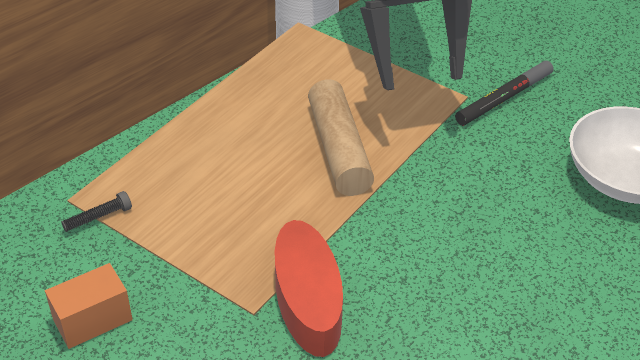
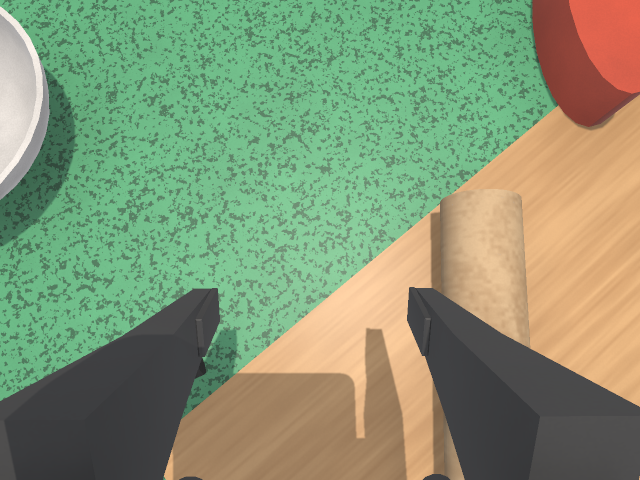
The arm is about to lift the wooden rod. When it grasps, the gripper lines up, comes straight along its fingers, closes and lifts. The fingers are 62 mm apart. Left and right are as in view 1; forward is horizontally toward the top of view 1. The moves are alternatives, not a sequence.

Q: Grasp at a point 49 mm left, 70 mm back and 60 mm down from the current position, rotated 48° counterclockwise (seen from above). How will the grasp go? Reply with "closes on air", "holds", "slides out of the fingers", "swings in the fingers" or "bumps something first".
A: slides out of the fingers

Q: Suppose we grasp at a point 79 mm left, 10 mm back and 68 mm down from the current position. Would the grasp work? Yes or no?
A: Yes

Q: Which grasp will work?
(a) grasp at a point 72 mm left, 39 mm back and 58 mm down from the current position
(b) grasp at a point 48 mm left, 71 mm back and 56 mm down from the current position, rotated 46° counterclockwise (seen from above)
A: (a)

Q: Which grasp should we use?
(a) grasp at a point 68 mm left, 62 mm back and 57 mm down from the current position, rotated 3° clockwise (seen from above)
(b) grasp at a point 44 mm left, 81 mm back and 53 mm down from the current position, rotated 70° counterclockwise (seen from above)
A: (a)

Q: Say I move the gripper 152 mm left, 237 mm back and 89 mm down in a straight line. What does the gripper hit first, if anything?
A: The oval block

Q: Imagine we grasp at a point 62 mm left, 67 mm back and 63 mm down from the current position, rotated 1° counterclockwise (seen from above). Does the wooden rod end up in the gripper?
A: Yes.

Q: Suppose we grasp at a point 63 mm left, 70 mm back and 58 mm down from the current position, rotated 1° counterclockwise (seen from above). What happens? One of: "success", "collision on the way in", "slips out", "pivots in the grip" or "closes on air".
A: success

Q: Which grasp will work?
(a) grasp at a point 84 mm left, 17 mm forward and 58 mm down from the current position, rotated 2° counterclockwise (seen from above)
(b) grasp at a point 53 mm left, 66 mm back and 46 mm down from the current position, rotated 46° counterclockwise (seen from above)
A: (a)

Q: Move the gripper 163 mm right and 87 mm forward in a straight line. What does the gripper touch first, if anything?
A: Nothing

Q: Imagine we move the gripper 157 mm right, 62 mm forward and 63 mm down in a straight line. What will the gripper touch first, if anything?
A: Nothing
